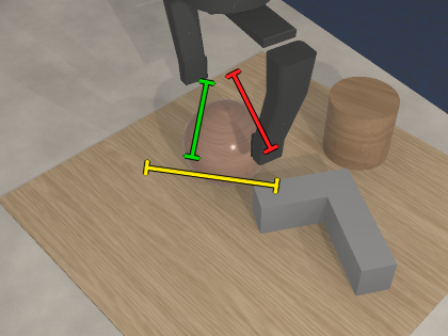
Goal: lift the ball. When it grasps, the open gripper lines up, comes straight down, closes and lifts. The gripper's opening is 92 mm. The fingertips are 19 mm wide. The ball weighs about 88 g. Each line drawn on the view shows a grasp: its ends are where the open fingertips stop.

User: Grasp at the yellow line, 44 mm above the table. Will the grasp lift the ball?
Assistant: No
